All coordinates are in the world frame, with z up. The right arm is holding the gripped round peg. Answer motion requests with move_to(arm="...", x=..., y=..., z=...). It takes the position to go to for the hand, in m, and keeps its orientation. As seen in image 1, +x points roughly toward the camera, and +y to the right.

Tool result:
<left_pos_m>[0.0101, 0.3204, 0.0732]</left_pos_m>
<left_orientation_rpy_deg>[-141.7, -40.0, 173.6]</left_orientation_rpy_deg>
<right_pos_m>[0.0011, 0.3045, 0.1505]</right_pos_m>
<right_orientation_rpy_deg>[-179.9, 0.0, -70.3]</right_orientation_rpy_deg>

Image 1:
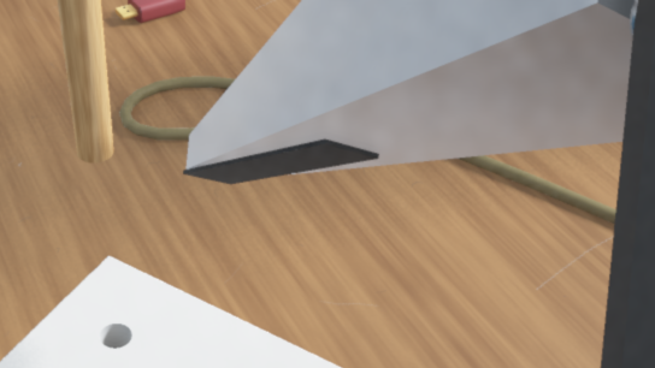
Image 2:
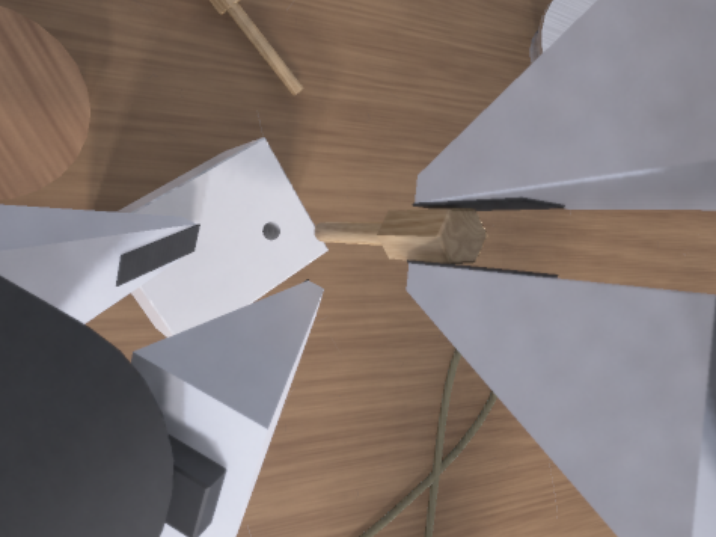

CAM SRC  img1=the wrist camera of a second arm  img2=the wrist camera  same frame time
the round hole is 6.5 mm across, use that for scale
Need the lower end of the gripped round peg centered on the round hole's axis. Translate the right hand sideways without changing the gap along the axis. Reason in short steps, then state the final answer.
Now at [0.0011, 0.3045, 0.1505]
Move by [-0.0003, 0.0001, 0.0000]
x: 0.0011 - 0.0003 = 0.0008
y: 0.3045 + 0.0001 = 0.3046
z: 0.1505 + 0.0000 = 0.1505
Answer: move_to(arm="right", x=0.0008, y=0.3046, z=0.1505)

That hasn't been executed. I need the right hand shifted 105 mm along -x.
move_to(arm="right", x=-0.1039, y=0.3045, z=0.1505)
